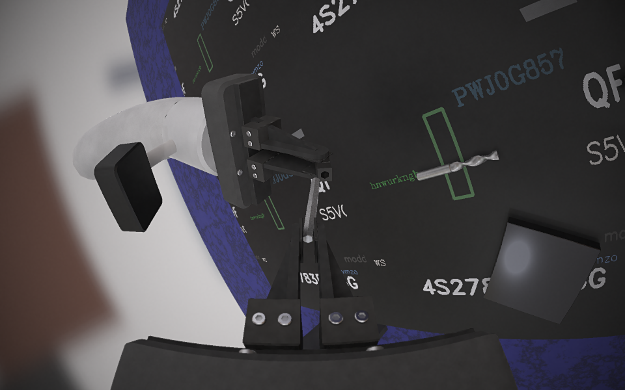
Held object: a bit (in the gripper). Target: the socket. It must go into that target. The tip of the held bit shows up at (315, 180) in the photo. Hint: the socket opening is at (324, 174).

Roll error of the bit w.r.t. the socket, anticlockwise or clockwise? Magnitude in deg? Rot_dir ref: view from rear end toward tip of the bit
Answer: Hard to tell from this view: probably between 15 degrees clockwise and 17 degrees anticlockwise. A closer look or another angle would help.

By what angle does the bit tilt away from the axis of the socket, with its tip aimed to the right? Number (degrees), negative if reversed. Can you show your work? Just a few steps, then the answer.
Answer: Tip at (315, 180)
50 mm back along its center line: (307, 237)
If it were straight, that would be at (325, 236)
The difference has a component of 17.1 px to the left
At about 2.13 px/mm, that's 17.1 / 2.13 = 8.0 mm
Its rear end leans asin(8.0 / 50) = 9° that way, so its tip points to the right
=> 9

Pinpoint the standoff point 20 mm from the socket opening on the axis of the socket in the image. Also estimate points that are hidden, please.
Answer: (328, 192)

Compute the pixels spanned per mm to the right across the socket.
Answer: 1.6

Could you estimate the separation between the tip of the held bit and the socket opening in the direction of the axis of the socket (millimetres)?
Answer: 7.8

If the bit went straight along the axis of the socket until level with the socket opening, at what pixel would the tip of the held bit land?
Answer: (314, 174)

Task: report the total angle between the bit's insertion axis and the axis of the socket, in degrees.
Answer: 9
